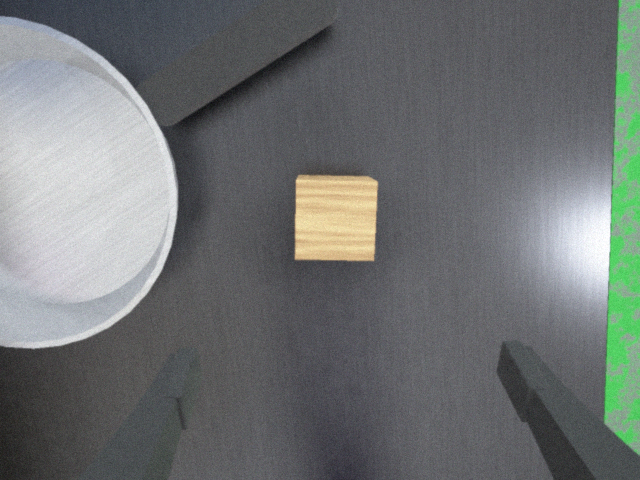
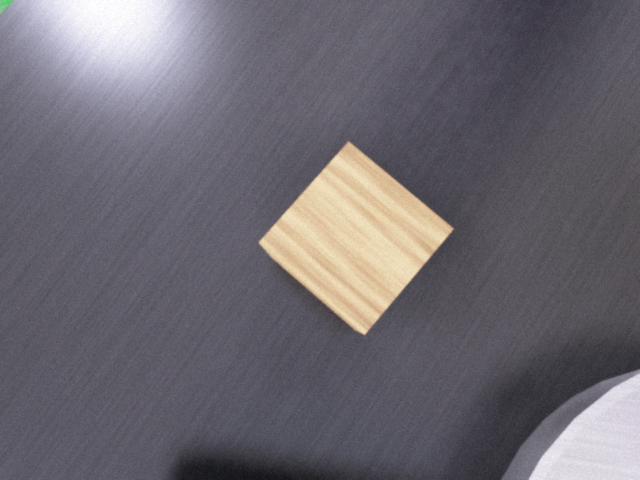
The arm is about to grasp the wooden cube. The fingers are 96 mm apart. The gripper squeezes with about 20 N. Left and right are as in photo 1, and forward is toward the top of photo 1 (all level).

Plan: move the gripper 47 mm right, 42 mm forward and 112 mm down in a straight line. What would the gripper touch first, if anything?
The wooden cube
